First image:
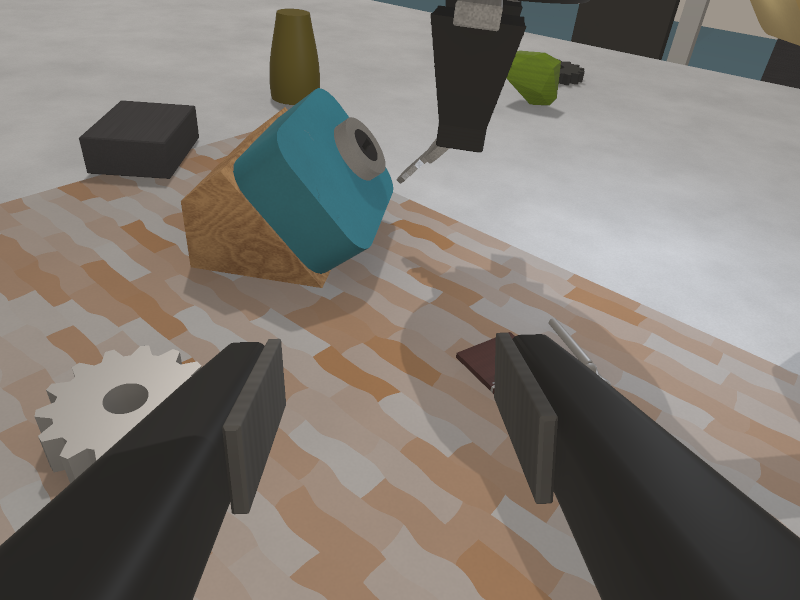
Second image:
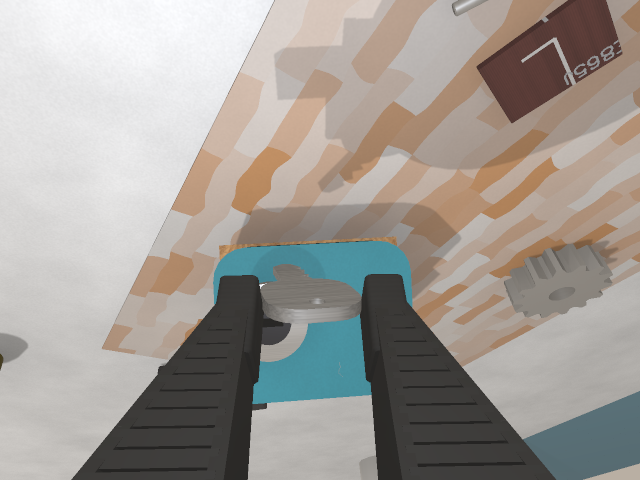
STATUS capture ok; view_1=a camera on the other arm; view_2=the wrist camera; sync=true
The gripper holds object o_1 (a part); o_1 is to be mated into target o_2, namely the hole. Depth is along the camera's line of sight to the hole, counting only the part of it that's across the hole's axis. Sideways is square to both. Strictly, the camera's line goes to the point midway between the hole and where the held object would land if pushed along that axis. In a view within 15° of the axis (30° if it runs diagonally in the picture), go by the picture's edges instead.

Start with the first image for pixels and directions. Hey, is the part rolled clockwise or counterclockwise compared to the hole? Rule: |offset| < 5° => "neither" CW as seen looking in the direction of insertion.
neither
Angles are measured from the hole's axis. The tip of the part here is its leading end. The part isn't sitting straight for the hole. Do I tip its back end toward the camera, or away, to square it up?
Away
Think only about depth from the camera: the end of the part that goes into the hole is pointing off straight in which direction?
Away from the camera
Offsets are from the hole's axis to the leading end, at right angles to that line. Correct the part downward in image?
No
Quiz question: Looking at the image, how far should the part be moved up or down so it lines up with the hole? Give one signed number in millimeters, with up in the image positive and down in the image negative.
+19 mm
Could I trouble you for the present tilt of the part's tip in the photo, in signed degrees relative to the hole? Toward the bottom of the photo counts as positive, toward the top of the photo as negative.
+8°
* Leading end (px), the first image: (399, 180)
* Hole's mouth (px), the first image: (366, 145)
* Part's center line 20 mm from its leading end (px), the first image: (431, 152)
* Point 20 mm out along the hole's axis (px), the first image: (405, 119)
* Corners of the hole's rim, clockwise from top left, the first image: (366, 138), (370, 143), (366, 152), (361, 146)
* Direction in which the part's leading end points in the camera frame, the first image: [-0.63, 0.42, 0.66]
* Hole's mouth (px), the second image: (268, 322)
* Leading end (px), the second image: (285, 267)
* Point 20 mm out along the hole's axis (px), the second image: (265, 336)
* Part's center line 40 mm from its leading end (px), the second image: (318, 310)
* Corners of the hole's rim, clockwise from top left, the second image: (254, 319), (283, 317), (283, 326), (254, 328)
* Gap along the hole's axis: 5 mm
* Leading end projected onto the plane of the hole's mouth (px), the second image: (285, 266)
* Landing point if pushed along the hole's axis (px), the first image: (389, 186)
